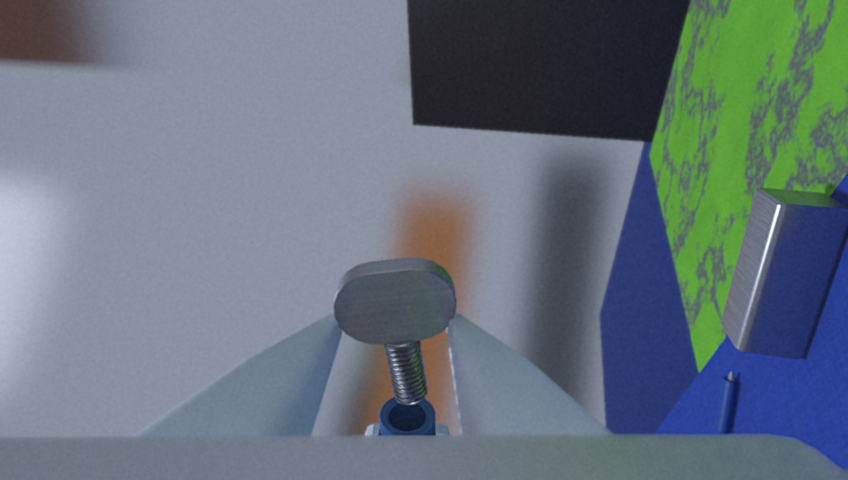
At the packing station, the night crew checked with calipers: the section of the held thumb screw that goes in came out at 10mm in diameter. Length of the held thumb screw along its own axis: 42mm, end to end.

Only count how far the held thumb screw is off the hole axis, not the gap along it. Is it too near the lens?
No

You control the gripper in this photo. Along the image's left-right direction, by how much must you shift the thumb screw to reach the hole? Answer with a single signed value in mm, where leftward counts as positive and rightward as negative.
+1.2 mm

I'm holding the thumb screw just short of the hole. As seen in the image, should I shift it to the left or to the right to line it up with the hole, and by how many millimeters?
To the left, 1.2 mm

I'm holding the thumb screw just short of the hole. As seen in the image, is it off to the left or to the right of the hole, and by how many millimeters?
To the right, 1.2 mm

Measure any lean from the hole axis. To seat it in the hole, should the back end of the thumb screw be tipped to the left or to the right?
right

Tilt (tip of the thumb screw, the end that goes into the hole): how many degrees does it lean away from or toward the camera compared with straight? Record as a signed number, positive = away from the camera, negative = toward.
-2°

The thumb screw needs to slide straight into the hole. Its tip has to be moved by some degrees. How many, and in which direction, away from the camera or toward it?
2 degrees, away from the camera.
